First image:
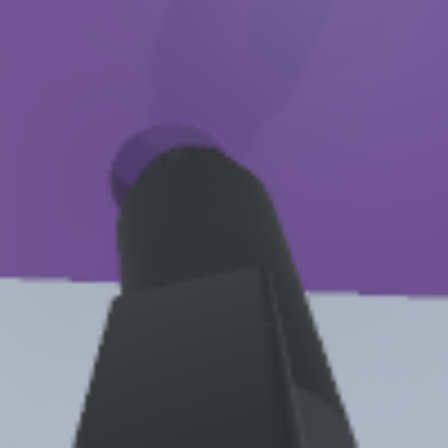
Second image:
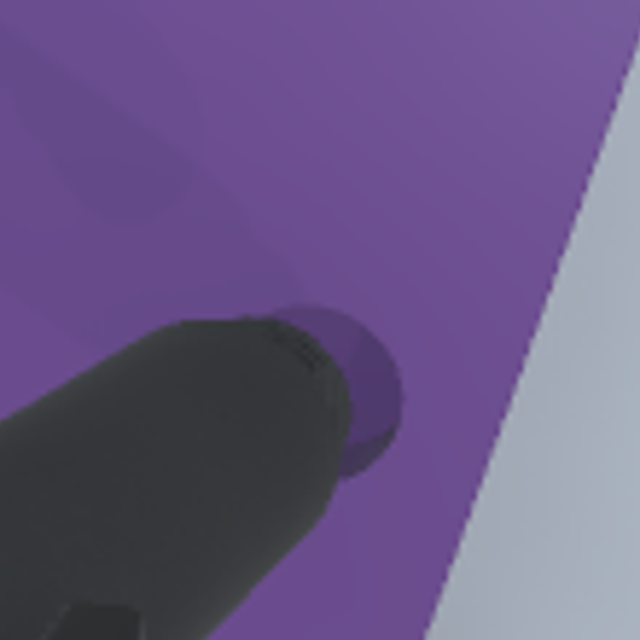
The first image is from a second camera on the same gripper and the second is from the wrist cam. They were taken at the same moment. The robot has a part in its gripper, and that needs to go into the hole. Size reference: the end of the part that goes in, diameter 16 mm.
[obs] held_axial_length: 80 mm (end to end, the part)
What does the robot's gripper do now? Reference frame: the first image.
Swing the part's tail end 7° to the far side, pivoting on its tip. Shift the part 0.0022 m left and 0.0019 m to the far side. Then push it straight in.
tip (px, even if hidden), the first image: (190, 198)
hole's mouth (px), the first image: (169, 178)
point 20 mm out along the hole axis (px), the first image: (182, 241)
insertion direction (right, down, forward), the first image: [-0.07, -0.46, 0.89]
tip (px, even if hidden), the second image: (266, 403)
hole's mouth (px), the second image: (310, 395)
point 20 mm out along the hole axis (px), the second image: (268, 456)
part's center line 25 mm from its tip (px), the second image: (163, 484)
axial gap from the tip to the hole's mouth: 0.0117 m
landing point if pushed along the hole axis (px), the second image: (291, 370)
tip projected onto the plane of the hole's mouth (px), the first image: (182, 163)
